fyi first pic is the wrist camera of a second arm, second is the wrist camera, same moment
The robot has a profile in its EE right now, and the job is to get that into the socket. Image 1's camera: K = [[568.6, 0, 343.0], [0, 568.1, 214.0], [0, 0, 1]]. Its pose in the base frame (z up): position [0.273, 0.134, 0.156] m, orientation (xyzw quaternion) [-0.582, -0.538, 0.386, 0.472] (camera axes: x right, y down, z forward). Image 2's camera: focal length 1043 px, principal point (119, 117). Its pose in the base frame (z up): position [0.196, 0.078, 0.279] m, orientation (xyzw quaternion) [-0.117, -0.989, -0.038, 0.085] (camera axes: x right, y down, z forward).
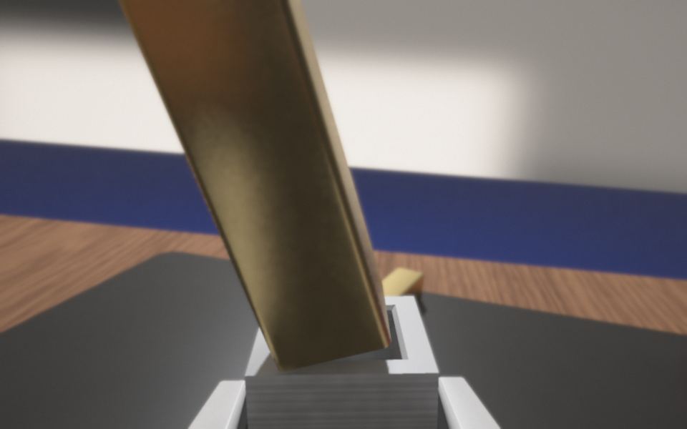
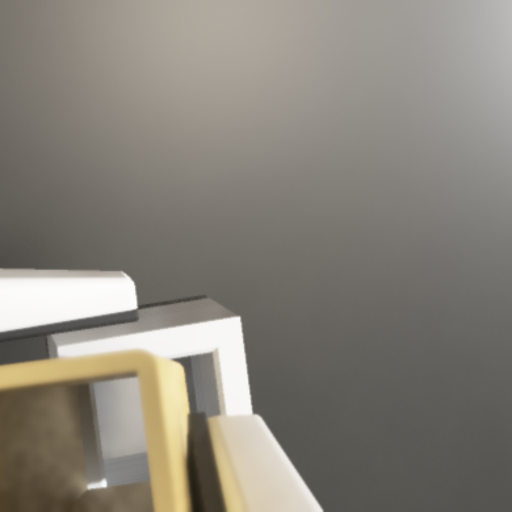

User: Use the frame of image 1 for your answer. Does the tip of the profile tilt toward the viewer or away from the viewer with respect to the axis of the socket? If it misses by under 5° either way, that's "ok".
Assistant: Away
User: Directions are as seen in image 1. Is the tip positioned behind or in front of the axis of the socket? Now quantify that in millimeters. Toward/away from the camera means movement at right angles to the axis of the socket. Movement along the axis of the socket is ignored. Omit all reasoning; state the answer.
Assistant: In front, 6.0 mm
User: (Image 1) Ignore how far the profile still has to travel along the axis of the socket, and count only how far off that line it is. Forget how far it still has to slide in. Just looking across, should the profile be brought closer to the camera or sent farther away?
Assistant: farther away
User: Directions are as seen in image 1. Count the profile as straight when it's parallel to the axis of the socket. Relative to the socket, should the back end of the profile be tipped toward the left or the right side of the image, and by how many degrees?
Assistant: Toward the right side, 15 degrees
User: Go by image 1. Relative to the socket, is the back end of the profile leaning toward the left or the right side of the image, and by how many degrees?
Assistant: Toward the left side, 15 degrees
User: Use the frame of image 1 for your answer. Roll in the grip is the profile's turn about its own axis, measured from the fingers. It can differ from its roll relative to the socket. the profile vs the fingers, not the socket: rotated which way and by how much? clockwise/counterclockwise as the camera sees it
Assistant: counterclockwise, 5°
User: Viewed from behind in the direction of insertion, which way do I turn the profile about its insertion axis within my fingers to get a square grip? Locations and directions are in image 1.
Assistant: Clockwise
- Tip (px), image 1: (333, 322)
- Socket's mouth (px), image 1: (341, 330)
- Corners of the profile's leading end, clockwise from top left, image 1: (284, 302), (381, 278), (392, 346), (276, 373)
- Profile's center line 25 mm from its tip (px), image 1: (291, 203)
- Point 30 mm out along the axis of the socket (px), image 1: (339, 178)
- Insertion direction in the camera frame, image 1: [0.01, 0.97, 0.26]
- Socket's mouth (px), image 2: (161, 424)
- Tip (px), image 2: (131, 430)
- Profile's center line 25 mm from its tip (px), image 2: (119, 439)
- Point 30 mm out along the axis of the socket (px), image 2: (205, 482)
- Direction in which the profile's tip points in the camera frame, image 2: [0.08, 0.24, 0.97]
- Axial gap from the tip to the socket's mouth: 4.6 mm
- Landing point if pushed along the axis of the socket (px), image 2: (126, 422)
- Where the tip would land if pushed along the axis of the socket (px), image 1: (333, 345)
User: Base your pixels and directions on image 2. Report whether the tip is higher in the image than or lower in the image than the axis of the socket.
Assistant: Higher
